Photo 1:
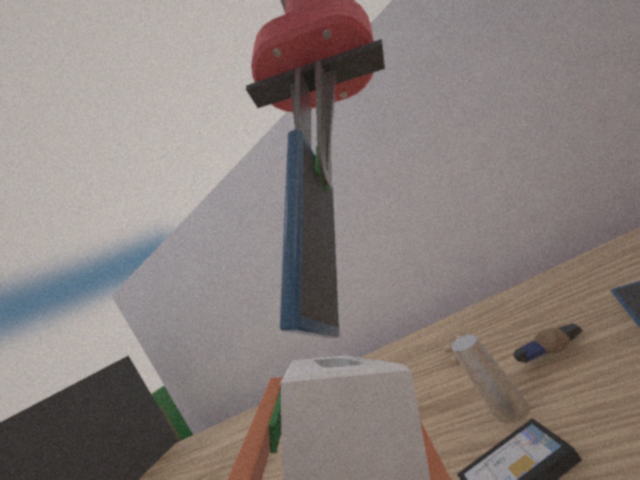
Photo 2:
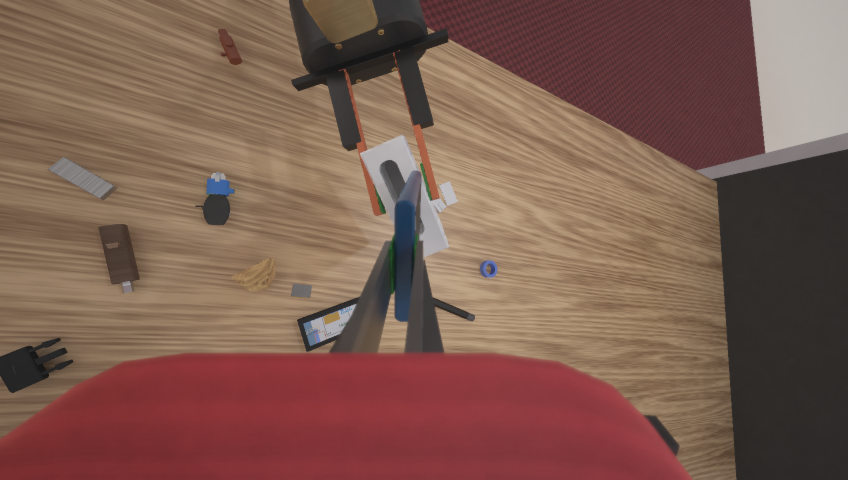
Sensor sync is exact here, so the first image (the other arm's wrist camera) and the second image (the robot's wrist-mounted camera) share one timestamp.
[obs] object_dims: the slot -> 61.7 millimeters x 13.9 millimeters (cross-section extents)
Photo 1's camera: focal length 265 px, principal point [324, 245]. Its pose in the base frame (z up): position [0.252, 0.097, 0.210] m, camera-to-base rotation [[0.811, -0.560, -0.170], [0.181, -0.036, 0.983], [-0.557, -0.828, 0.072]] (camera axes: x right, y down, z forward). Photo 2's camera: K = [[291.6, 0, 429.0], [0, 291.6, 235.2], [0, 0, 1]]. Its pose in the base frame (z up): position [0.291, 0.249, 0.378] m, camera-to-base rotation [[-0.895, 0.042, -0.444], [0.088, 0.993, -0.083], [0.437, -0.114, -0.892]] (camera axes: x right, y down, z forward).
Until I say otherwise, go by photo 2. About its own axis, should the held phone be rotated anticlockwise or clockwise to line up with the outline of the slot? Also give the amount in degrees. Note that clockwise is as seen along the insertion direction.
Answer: anticlockwise, 25°
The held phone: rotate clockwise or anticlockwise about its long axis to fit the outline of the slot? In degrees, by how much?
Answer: anticlockwise, 25°
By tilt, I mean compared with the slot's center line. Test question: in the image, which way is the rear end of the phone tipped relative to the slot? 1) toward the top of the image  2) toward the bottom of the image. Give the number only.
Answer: 2
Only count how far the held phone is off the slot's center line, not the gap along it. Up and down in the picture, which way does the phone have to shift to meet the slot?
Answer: Up
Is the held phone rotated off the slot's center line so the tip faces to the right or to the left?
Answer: right
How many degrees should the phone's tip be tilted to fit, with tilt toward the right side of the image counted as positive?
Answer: -2°
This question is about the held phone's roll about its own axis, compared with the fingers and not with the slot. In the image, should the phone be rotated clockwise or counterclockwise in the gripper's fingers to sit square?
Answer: counterclockwise
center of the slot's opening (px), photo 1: [333, 361]
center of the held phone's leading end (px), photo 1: [315, 335]
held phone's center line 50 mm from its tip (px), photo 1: [314, 234]
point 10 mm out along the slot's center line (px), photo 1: [331, 335]
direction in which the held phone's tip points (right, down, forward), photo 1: [0.02, 0.92, -0.39]
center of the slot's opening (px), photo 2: [402, 199]
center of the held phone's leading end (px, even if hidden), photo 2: [414, 209]
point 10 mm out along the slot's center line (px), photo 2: [402, 202]
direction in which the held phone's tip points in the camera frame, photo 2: [0.00, -0.33, 0.94]
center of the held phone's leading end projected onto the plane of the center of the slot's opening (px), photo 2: [415, 206]
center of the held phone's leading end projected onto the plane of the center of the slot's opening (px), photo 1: [316, 361]
